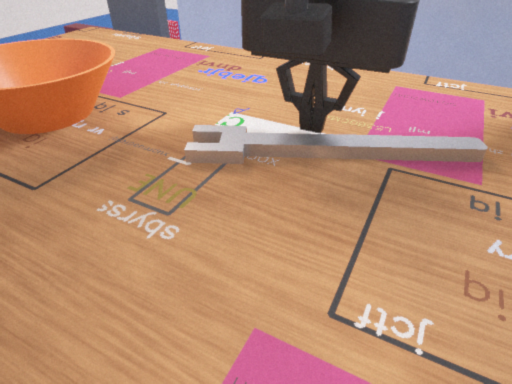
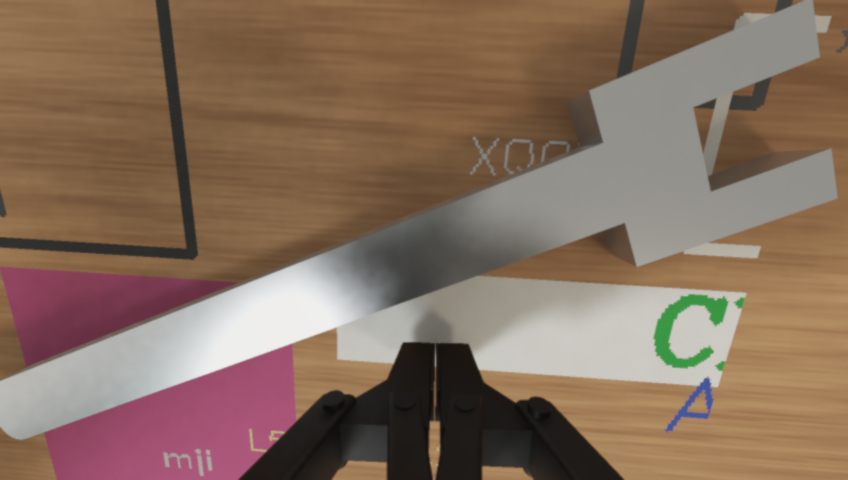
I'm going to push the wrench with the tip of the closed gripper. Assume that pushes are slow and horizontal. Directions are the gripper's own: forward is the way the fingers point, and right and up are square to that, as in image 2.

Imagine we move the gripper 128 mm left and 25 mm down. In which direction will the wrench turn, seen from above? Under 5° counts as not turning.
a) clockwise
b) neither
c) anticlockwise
b
